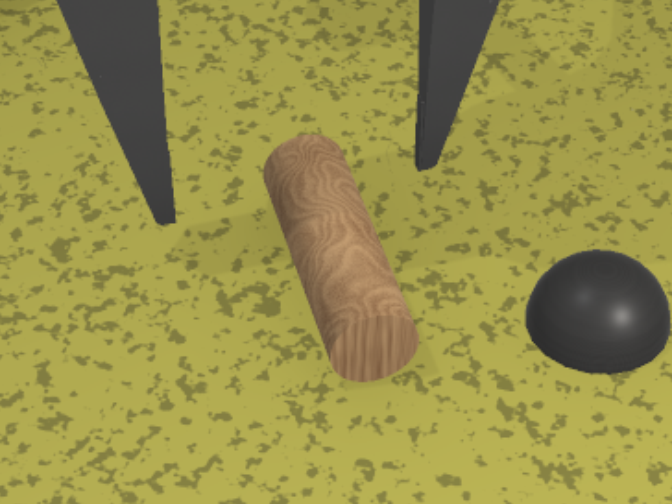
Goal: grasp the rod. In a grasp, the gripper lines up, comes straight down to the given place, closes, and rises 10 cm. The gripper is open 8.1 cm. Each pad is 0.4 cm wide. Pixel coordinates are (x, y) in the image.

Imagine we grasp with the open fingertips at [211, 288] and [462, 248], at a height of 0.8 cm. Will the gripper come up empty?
No.
